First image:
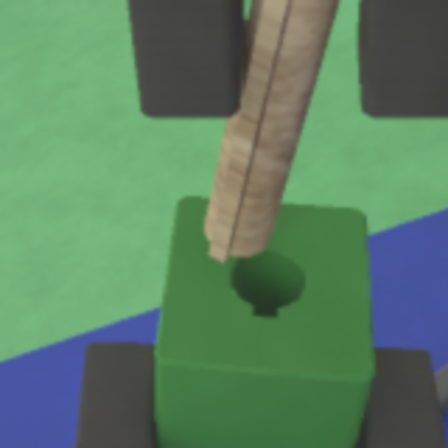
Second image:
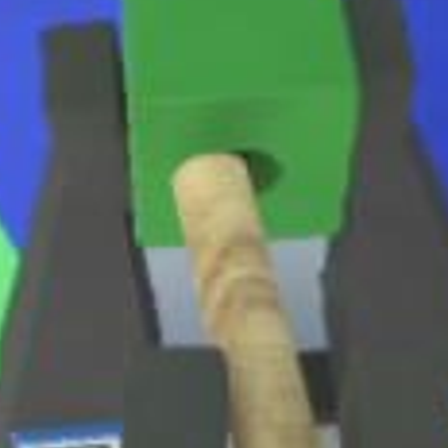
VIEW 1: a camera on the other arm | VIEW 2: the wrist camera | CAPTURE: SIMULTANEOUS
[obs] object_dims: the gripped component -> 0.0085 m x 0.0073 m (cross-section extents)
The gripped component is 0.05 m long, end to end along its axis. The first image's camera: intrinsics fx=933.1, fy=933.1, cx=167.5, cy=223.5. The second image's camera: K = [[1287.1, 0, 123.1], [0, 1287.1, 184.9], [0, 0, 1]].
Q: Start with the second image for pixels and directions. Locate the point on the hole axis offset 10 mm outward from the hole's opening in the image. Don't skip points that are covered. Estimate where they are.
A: [252, 257]
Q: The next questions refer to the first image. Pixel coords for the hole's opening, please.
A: [267, 278]
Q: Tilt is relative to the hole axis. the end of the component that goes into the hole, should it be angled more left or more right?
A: right
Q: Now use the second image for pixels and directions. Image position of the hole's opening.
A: [241, 176]
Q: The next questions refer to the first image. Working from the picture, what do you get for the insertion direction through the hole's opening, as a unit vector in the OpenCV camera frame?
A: [0.00, 0.70, 0.72]
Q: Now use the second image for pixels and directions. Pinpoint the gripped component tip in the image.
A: [208, 172]
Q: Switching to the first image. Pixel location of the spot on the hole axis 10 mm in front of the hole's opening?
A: [275, 213]
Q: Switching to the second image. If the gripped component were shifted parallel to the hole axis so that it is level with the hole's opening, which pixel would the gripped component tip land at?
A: [206, 153]
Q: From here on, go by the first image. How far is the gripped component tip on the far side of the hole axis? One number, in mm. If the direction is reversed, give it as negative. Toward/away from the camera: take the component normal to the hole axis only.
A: 4.0
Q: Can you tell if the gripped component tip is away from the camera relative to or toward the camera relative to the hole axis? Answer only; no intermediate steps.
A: Away
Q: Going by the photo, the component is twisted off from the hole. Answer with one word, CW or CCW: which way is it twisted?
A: CW
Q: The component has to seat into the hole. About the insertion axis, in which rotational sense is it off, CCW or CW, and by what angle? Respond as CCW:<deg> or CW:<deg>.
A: CW:25
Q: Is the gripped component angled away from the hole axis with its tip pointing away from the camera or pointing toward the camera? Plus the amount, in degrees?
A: Away, 3 degrees
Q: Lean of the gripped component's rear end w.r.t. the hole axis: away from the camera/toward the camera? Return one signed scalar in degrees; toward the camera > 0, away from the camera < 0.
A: 3
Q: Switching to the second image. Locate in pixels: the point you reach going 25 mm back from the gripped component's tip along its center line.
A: [265, 404]
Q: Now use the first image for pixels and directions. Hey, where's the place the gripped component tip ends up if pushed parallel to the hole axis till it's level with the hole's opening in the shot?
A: [236, 248]
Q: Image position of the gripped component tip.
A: [237, 233]
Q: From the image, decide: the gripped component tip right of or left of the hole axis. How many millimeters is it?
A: Left, 3.8 mm
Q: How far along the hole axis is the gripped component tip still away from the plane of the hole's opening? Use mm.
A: 2.4 mm
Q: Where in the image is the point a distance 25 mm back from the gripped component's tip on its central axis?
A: [281, 55]
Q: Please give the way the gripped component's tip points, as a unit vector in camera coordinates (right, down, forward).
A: [-0.10, 0.64, 0.76]
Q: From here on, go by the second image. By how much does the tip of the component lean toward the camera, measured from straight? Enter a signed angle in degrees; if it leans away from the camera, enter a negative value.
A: 4°
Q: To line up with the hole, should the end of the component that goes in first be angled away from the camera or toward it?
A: away
